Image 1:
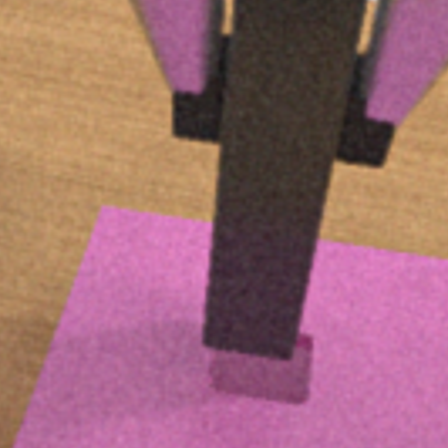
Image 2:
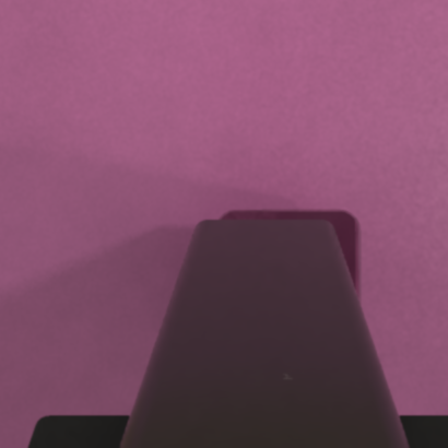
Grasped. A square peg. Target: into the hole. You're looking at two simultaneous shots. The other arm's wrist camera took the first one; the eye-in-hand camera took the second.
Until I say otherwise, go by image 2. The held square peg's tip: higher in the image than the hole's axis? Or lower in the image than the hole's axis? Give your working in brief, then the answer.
Tip at (264, 288), hole at (287, 283)
Gap along the axis ≈ 11.3 mm
Pushed straight in, it lands at (264, 272)
Its miss has a component of 11.0 px up in the image
Scale that way ≈ 5.71 px/mm
Offset = 11.0 / 5.71 = 1.9 mm
So: higher
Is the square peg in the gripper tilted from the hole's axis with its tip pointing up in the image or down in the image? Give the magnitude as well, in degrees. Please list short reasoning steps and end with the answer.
Tip at (264, 288)
50 mm back along its center line: (264, 426)
If it were straight, that would be at (265, 404)
The difference has a component of 22.7 px down in the image
At about 9.45 px/mm, that's 22.7 / 9.45 = 2.4 mm
Its back end leans asin(2.4 / 50) = 3° that way, so its tip points up in the image
So: 3 degrees up
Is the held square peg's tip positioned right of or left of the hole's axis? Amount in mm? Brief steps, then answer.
Tip at (264, 288), hole at (287, 283)
Gap along the axis ≈ 11.3 mm
Pushed straight in, it lands at (264, 272)
Its miss has a component of 23.7 px left
Scale that way ≈ 5.65 px/mm
Offset = 23.7 / 5.65 = 4.2 mm
So: 4.2 mm left
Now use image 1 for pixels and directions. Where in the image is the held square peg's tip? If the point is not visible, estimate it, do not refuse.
(252, 322)
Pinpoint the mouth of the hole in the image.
(262, 361)
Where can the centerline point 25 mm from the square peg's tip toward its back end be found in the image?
(262, 251)
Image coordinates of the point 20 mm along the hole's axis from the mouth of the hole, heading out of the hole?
(271, 306)
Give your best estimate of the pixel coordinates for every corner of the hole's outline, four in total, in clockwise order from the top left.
(221, 319), (314, 334), (306, 406), (207, 389)
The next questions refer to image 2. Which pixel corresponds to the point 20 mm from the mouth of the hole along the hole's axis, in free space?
(291, 314)
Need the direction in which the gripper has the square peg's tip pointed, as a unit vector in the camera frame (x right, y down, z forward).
[0.00, 0.00, 1.00]
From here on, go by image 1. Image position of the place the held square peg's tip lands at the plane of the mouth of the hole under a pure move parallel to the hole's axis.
(247, 353)
